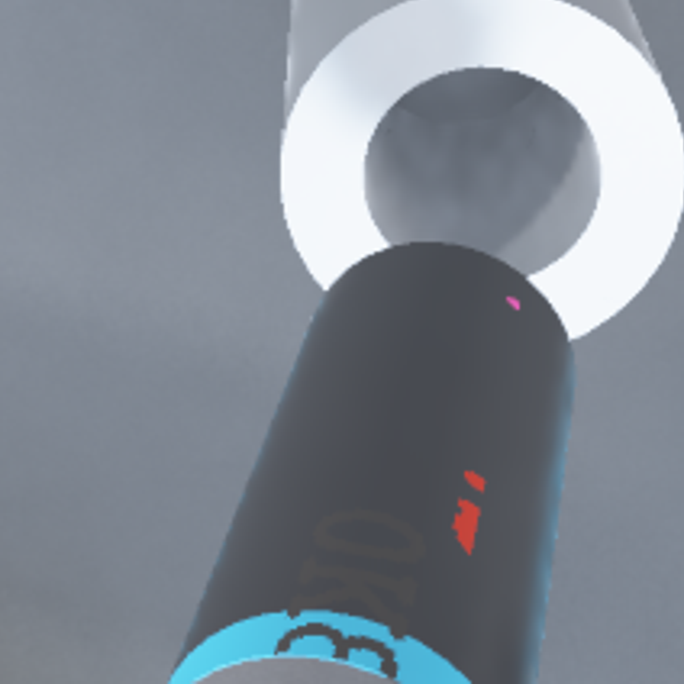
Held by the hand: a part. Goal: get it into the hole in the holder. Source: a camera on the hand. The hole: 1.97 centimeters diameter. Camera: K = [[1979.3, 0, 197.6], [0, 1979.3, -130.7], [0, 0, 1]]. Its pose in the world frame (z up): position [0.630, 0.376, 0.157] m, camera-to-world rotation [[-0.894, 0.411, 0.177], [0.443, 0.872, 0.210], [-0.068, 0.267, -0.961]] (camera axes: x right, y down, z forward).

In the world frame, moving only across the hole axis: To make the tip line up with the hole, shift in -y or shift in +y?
+y
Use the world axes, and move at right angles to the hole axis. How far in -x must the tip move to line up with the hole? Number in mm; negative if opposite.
4
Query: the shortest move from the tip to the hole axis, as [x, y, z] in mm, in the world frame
[-4.4, 2.2, 0.0]
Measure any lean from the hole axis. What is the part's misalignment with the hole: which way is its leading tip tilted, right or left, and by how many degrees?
Right, 10 degrees
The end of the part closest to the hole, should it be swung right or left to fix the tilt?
It should be swung left.
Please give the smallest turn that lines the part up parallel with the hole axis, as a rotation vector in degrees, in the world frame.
[-4, -9, 0]
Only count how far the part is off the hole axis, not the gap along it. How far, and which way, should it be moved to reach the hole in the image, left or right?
5 mm right
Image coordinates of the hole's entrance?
(481, 178)
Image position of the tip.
(440, 361)
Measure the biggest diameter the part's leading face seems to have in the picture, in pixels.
272 px
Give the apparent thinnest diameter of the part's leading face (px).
233 px
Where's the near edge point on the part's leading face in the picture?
(423, 239)
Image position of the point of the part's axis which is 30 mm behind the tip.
(368, 638)
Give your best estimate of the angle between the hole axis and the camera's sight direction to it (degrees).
25 degrees
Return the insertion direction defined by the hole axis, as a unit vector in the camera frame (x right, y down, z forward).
[0.07, -0.27, 0.96]
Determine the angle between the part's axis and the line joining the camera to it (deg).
30 degrees
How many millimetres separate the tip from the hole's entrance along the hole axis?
30 mm
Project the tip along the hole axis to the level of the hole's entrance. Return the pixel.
(422, 176)
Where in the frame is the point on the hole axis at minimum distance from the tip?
(512, 363)
